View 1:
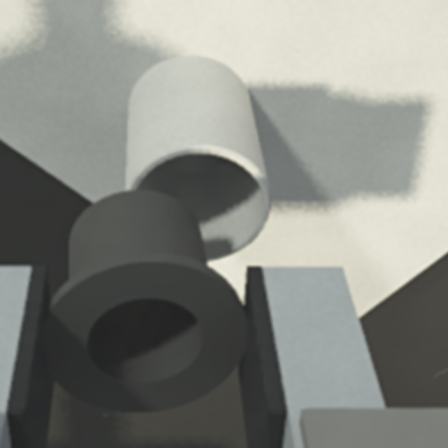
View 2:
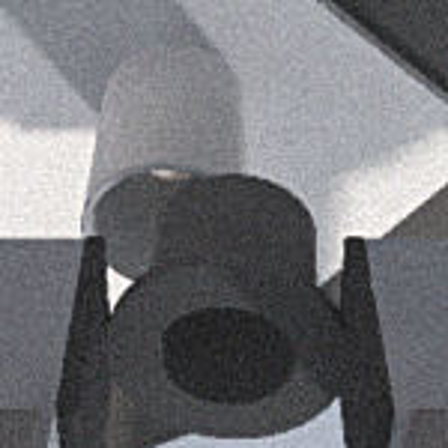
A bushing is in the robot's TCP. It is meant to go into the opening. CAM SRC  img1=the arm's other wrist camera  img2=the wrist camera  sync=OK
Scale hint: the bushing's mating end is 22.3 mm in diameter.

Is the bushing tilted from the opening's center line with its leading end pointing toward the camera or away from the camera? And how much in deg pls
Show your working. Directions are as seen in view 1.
Leading end at (135, 243)
20 mm back along its center line: (144, 332)
If it were straight, that would be at (134, 333)
The difference has a component of 0.4 px away from the camera
At about 4.99 px/mm, that's 0.4 / 4.99 = 0.1 mm
Its tail end leans asin(0.1 / 20) = 0° that way
So: 0 degrees

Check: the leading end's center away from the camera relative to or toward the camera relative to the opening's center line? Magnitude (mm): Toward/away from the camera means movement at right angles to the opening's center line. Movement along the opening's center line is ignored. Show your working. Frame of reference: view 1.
View 1: leading end at (135, 243), opening at (197, 207)
View 2: leading end at (237, 236), opening at (165, 231)
Let g be the gap along the axis, d the offset away from view 1's camera, and s the offset to the right in view 1
s ≈ -10.7 mm
In view 1 it looks 5.1 mm out along the axis: 0.61 g + 0.79 d + 0.05 s = 5.1
In view 2 it looks 0.1 mm out along the axis: 0.66 g - 0.74 d + 0.09 s = 0.1
Solving: g = 5.1 mm, d = 3.2 mm
So: away, 3.2 mm
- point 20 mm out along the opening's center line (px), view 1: (205, 290)
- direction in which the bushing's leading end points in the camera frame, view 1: [-0.07, -0.48, 0.87]
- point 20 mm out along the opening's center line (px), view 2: (157, 335)
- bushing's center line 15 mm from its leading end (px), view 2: (230, 316)
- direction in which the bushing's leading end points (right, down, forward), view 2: [0.07, -0.49, 0.87]
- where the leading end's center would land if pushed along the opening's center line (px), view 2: (237, 212)
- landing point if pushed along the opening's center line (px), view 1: (136, 224)

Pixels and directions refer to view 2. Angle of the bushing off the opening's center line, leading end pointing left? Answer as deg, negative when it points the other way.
-4

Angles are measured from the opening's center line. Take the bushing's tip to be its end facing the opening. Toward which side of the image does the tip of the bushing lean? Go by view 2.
Right
